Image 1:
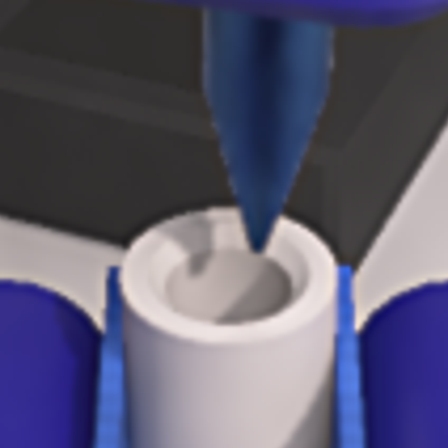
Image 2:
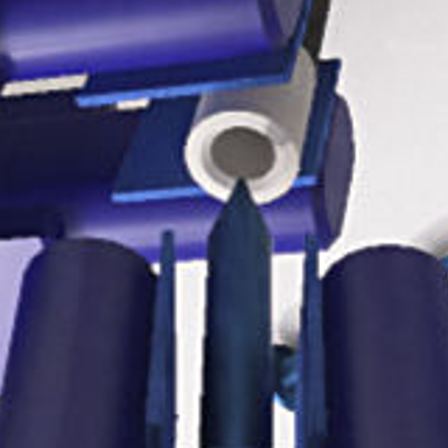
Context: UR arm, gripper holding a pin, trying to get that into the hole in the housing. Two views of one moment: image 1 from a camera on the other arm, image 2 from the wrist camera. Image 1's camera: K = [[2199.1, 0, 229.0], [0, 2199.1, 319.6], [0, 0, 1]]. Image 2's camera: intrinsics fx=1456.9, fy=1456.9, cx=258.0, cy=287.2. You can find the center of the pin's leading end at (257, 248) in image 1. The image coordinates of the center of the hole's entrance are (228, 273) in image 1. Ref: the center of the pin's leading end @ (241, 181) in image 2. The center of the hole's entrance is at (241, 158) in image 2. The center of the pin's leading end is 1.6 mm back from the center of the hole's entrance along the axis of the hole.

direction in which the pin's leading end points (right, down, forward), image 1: [-0.04, 0.85, 0.53]
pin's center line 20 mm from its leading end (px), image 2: (237, 333)
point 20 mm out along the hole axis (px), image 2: (205, 303)
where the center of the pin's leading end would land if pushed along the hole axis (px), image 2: (243, 171)
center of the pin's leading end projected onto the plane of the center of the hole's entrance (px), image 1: (257, 275)

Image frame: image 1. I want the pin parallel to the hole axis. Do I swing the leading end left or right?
right

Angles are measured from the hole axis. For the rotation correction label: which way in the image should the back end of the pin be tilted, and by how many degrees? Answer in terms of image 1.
Left, 2°

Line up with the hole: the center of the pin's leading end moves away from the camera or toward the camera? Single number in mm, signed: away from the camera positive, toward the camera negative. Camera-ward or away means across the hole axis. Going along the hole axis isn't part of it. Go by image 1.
0

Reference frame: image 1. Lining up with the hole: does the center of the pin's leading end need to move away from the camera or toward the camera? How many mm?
0 mm

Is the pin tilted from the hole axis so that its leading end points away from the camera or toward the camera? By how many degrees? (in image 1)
toward, 7 deg

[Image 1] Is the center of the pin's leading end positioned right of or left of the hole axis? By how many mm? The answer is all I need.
right, 1 mm

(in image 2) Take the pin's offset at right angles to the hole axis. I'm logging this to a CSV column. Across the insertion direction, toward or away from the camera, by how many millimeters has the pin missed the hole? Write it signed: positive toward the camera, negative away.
-1

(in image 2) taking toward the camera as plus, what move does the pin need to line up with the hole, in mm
+1 mm

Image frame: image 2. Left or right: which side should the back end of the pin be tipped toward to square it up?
Left
